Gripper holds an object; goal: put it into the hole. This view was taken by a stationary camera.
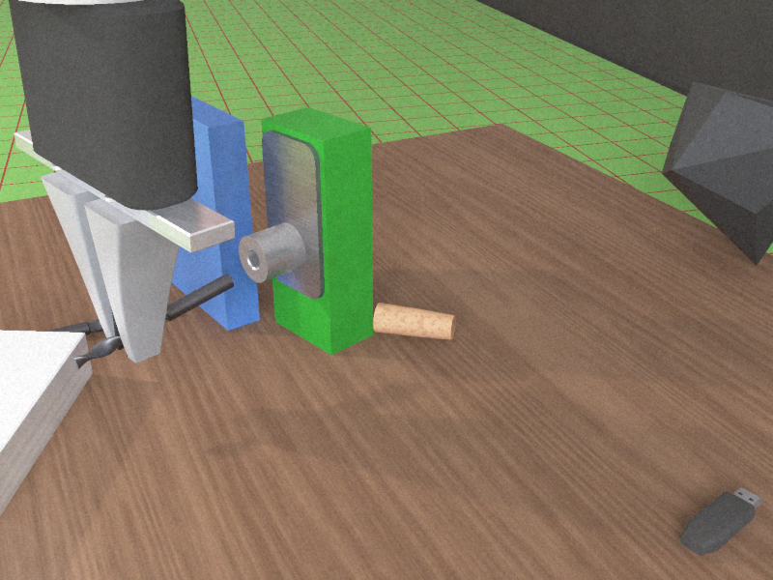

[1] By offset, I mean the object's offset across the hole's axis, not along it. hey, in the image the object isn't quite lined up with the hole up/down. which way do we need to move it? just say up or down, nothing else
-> up

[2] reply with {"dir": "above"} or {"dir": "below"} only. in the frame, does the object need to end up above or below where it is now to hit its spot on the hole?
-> {"dir": "above"}

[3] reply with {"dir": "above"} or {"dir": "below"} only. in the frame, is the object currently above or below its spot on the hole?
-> {"dir": "below"}

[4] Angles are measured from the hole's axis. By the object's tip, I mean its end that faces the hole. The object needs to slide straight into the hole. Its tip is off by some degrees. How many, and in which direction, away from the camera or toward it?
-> 6 degrees, toward the camera.

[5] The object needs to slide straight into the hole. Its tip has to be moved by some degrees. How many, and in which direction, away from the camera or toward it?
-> 6 degrees, away from the camera.

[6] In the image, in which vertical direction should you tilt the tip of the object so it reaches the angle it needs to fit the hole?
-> Down

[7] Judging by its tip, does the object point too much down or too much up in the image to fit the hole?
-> up

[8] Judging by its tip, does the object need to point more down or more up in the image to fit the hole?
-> down
